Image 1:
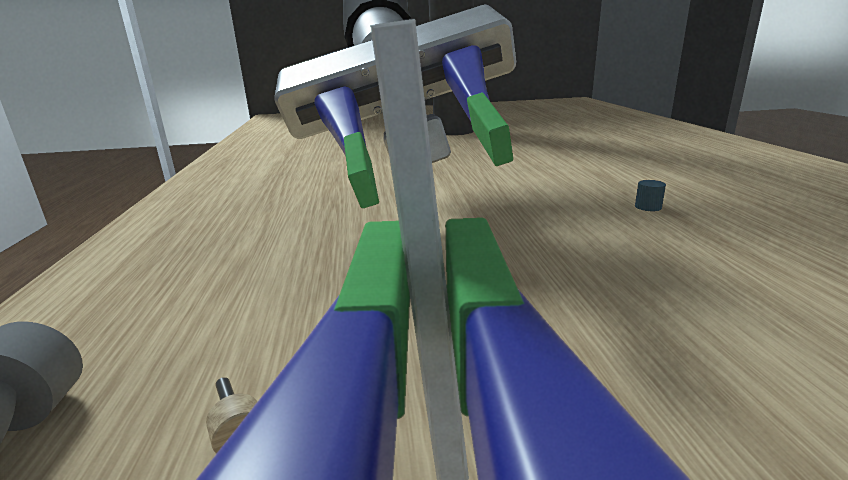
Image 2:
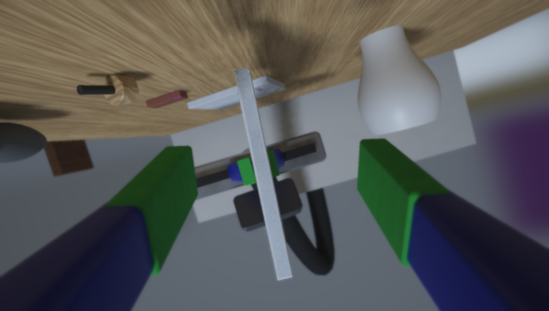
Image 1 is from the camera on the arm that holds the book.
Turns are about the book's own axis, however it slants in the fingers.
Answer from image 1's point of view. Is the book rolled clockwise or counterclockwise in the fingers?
counterclockwise
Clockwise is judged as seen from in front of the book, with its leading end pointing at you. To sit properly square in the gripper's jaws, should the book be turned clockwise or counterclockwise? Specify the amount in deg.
counterclockwise, 4.9°
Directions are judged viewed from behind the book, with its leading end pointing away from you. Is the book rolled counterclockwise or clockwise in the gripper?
counterclockwise
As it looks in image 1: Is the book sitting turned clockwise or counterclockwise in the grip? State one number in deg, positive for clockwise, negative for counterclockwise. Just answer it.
-4.9
